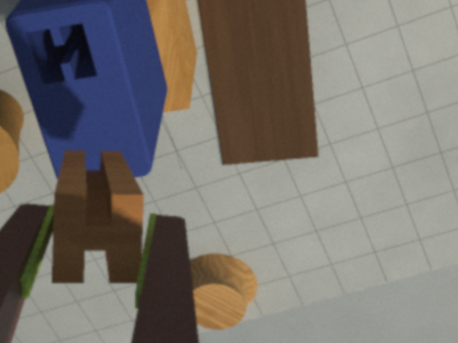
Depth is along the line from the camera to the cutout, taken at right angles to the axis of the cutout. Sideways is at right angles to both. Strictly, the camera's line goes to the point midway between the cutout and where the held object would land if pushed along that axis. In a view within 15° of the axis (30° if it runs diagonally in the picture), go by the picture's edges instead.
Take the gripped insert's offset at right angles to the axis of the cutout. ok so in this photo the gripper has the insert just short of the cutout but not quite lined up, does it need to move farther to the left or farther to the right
farther to the left
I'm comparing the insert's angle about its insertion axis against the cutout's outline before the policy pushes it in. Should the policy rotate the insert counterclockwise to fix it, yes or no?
Yes.
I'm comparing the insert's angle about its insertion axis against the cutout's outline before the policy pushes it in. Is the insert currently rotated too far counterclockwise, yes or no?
No.
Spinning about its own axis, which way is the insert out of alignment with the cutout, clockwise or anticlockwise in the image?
It's out clockwise.
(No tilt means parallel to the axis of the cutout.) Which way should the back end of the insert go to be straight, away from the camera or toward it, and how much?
Away from the camera, 29 degrees.
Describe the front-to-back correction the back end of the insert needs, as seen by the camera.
Leaning away from the camera
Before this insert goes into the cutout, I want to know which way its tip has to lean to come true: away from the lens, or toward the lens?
Toward the lens
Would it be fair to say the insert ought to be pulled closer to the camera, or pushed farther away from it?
pulled
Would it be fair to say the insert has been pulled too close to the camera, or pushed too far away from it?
pushed
